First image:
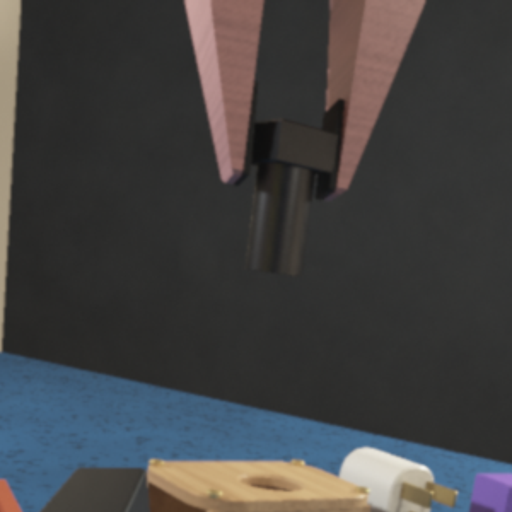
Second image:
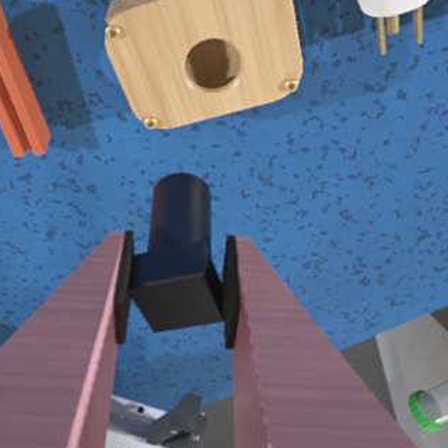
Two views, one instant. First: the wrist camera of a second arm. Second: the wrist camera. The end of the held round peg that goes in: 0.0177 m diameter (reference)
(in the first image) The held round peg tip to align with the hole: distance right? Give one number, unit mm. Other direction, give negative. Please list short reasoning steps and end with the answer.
Leading end at [273, 272], hole at [271, 481]
Gap along the axis ≈ 67.5 mm
Pushed straight in, it lands at [247, 484]
Its miss has a component of 23.7 px left
Scale that way ≈ 3.02 px/mm
Offset = 23.7 / 3.02 = 7.8 mm
Answer: 7.8

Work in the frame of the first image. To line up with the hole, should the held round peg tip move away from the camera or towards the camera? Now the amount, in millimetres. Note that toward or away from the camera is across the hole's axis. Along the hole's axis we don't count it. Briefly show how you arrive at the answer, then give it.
The first image: leading end at [273, 272], hole at [271, 481]
The second image: leading end at [181, 195], hole at [212, 68]
Let g be the gap along the axis, d the offset away from the first image's camera, and s the offset to the right in the first image
s ≈ -7.9 mm
In the first image it looks 64.2 mm out along the axis: 0.98 g + 0.22 d = 64.2
In the second image it looks 35.9 mm out along the axis: 0.47 g - 0.84 d + 0.29 s = 35.9
Solving: g = 67.3 mm, d = -7.8 mm
Answer: away, 7.8 mm
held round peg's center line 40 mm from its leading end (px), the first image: [290, 135]
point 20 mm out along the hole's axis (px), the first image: [279, 423]
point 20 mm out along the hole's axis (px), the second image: [213, 96]
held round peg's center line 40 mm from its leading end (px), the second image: [177, 299]
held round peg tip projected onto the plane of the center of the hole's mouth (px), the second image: [187, 81]
